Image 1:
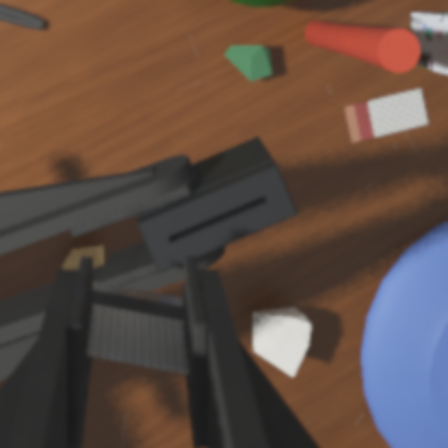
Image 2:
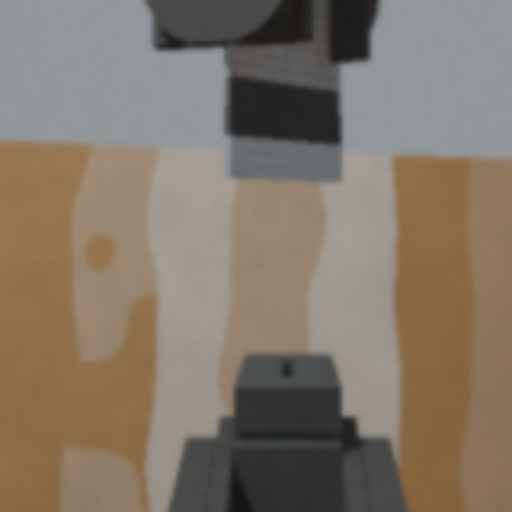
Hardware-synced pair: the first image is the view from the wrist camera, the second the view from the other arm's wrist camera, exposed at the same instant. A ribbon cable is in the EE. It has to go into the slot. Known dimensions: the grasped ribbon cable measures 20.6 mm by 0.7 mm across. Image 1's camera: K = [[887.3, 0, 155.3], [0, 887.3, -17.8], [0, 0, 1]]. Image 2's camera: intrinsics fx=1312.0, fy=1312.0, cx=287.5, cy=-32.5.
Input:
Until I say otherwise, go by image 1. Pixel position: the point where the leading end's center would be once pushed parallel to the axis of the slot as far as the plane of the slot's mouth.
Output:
(137, 253)
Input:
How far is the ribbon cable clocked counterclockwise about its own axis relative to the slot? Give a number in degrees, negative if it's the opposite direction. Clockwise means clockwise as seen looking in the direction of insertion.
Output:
-34
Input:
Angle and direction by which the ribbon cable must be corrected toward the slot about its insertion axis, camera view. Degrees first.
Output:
34° counterclockwise
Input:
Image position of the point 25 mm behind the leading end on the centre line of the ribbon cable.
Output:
(137, 353)
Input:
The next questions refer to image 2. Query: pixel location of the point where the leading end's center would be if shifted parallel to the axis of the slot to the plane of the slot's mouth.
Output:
(286, 385)
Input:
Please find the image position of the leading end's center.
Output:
(286, 180)
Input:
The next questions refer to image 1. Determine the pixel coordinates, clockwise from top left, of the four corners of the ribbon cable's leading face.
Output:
(82, 279), (192, 299), (192, 303), (81, 282)
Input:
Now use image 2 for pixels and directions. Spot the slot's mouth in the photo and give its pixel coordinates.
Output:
(287, 366)
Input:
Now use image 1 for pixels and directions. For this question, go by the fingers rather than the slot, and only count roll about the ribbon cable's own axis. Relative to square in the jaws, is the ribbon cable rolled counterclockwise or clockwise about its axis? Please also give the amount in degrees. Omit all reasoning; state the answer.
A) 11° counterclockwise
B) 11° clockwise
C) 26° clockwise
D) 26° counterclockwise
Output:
B
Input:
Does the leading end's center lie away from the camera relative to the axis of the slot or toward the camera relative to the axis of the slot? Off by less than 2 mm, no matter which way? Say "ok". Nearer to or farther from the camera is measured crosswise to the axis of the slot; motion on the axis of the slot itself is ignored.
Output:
Away
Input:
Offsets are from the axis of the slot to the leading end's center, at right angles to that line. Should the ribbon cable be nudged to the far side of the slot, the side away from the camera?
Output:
No
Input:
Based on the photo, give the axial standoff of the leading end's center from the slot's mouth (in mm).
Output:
20.4 mm
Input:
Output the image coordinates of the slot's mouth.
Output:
(218, 220)
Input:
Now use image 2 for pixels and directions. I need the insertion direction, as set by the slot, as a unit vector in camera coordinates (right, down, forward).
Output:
[0.00, 0.98, -0.19]
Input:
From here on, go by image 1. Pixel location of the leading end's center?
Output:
(137, 291)
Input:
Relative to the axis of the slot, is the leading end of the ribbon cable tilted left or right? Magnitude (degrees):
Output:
0°
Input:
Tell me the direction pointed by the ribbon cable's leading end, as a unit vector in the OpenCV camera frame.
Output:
[-0.02, -0.03, 1.00]
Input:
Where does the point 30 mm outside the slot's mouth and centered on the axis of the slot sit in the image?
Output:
(234, 272)
